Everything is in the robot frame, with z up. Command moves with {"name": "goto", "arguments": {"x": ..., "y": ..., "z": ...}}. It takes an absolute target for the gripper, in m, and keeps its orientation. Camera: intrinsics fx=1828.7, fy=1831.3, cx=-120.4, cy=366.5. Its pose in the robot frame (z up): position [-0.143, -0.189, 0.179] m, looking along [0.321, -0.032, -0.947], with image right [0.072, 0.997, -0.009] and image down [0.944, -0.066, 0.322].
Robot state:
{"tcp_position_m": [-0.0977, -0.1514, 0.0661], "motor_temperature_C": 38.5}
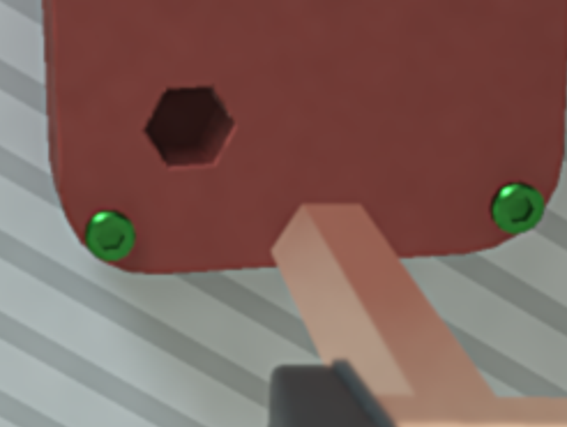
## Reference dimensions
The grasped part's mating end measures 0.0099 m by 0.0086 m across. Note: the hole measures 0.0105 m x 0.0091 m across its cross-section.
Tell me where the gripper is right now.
[-0.0977, -0.1514, 0.0661]

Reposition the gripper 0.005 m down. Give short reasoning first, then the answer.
Now at [-0.0977, -0.1514, 0.0661]
Move by [0.0000, 0.0000, -0.0050]
x: -0.0977 + 0.0000 = -0.0977
y: -0.1514 + 0.0000 = -0.1514
z: 0.0661 - 0.0050 = 0.0611
Answer: {"name": "goto", "arguments": {"x": -0.0977, "y": -0.1514, "z": 0.0611}}
